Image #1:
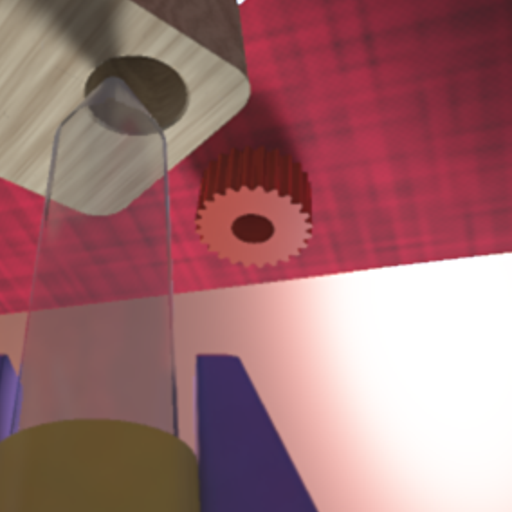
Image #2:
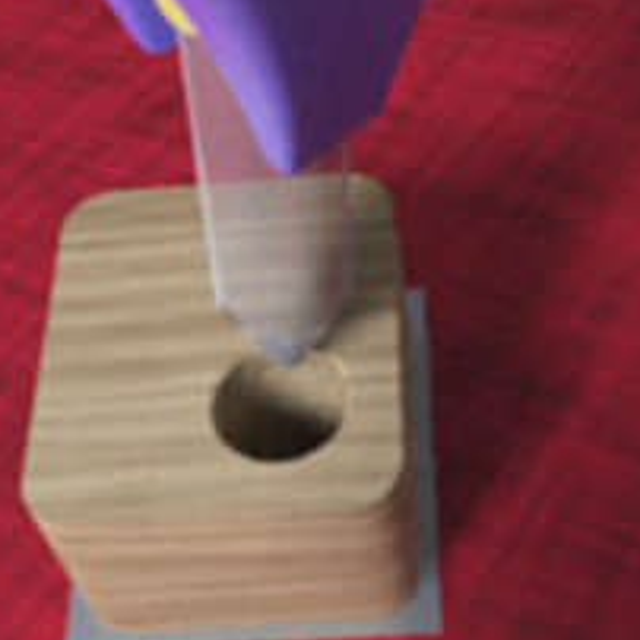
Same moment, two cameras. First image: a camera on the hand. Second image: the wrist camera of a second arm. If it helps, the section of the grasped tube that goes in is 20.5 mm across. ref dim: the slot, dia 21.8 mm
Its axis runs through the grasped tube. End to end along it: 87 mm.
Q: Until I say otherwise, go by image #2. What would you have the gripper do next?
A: Swing the grasped tube's rear end 6° left, pivoting on its tip. Move the grasped tube 3 mm left and 6 mm towards the camera. Then slide it straight in.
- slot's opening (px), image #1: [135, 97]
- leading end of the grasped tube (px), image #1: [113, 87]
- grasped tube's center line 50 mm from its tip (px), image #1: [102, 291]
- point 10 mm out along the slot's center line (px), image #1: [134, 131]
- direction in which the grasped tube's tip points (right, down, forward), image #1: [-0.03, -0.68, 0.74]
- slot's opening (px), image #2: [280, 399]
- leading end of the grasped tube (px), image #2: [289, 355]
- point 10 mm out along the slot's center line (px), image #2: [270, 365]
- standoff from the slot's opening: 3 mm
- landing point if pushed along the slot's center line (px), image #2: [291, 364]
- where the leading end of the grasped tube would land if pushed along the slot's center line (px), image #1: [114, 78]

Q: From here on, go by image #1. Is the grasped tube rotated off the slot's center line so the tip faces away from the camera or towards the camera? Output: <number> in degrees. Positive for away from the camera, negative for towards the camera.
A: 6

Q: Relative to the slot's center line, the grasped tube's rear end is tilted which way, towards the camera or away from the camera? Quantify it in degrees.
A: towards, 6°

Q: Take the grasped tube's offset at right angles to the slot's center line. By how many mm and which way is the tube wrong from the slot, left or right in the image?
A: 5 mm left
